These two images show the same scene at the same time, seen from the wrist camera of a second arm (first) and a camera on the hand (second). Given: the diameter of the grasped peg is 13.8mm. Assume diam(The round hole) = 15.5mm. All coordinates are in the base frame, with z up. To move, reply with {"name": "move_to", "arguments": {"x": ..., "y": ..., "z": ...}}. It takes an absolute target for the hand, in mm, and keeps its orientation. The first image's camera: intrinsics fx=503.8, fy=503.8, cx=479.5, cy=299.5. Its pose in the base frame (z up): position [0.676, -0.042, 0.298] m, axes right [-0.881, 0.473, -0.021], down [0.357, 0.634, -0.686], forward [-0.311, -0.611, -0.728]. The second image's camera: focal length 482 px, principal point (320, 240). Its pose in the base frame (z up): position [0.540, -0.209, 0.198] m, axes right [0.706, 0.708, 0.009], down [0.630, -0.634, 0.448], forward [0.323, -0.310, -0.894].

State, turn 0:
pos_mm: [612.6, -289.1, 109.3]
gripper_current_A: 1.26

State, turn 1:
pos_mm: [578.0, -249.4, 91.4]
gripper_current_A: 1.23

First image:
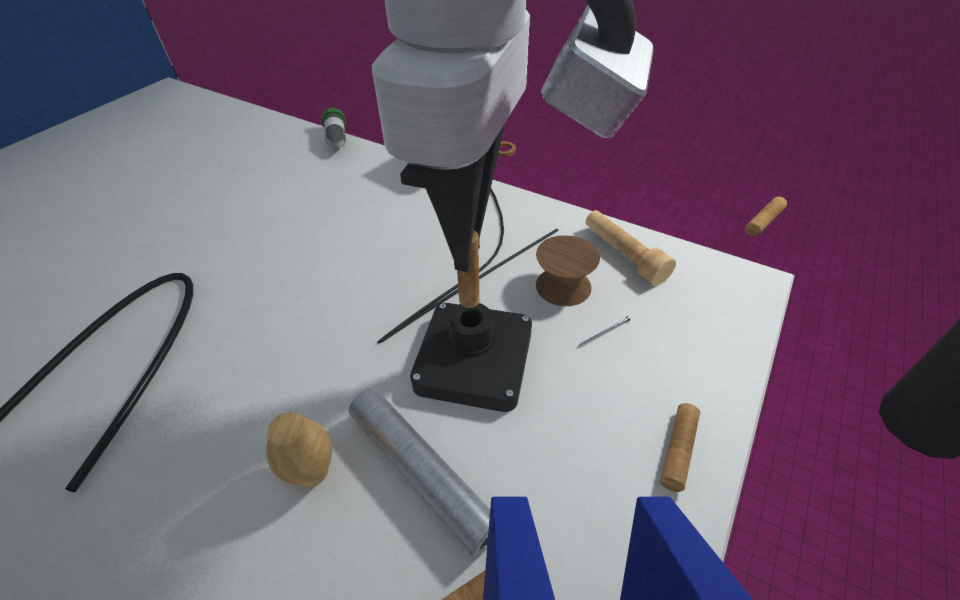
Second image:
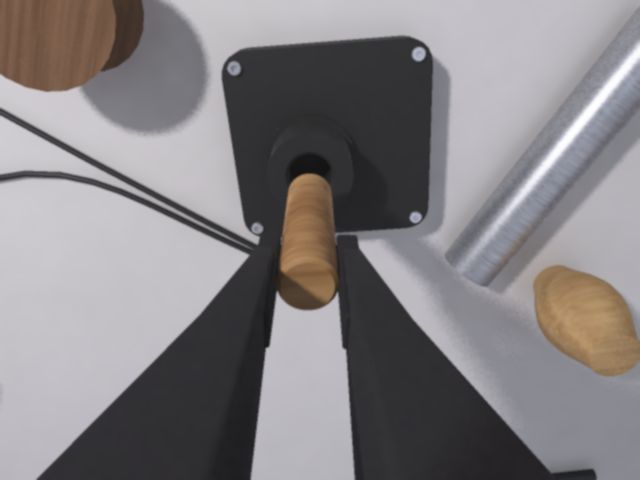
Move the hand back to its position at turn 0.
{"name": "move_to", "arguments": {"x": 612.6, "y": -289.1, "z": 109.3}}
